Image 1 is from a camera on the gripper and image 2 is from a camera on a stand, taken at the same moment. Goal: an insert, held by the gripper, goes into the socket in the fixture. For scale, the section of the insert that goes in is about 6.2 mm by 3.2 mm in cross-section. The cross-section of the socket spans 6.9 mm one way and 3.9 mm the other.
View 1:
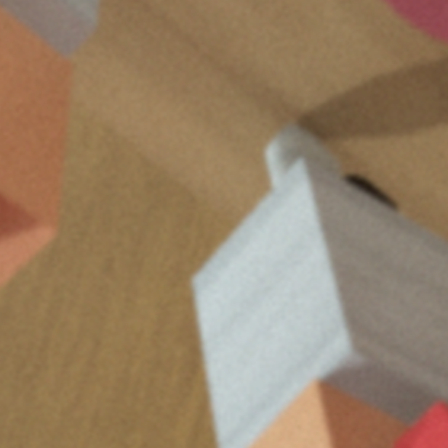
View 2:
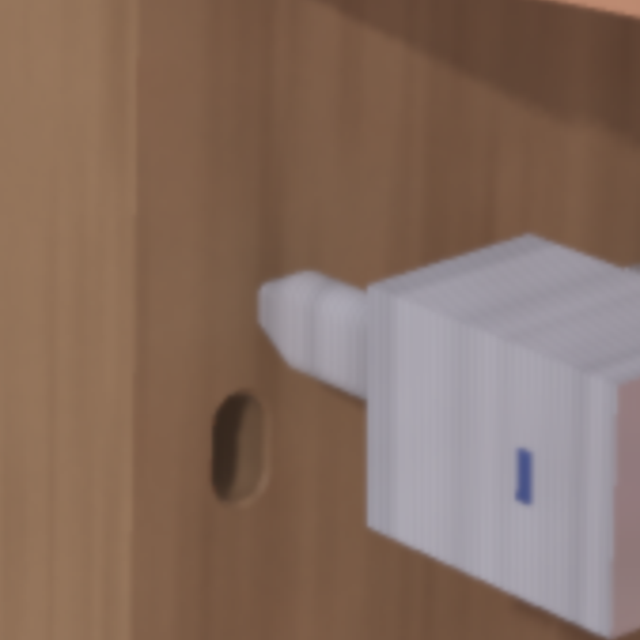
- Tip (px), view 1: [297, 136]
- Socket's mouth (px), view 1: [365, 208]
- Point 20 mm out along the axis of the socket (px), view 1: [388, 371]
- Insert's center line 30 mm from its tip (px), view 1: [366, 405]
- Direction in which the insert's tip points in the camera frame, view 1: [-0.15, -0.62, 0.77]
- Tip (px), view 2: [268, 304]
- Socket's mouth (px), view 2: [241, 449]
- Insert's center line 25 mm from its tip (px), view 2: [562, 427]
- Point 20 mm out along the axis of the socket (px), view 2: [459, 525]
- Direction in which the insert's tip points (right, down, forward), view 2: [-0.57, -0.31, 0.76]
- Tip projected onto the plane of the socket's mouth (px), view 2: [261, 302]
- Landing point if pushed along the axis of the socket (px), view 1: [296, 131]
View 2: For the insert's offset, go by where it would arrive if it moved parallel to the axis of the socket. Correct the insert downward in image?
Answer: Yes
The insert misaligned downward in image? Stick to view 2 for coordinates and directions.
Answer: No
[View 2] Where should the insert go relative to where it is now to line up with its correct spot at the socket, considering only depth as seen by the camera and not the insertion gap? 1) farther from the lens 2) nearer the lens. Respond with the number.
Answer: 1
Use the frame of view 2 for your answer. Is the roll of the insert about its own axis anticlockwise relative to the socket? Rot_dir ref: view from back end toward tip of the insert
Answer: Yes
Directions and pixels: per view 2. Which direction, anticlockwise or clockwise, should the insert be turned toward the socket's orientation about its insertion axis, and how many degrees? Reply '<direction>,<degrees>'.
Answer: clockwise,6
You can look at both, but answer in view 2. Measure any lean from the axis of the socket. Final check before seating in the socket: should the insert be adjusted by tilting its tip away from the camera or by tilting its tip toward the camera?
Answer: It should be adjusted by tilting its tip 4° away from the camera.
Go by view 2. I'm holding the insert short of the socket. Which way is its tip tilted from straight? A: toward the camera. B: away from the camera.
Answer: A
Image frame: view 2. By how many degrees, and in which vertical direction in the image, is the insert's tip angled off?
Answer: 4° up
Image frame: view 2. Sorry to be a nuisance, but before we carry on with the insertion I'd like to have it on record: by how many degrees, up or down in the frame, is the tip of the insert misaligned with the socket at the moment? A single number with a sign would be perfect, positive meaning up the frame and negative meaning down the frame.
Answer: +4°
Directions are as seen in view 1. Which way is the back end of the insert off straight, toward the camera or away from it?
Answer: Away from the camera, by 3°.
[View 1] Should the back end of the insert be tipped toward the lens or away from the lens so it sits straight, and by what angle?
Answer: Toward the lens, 3°
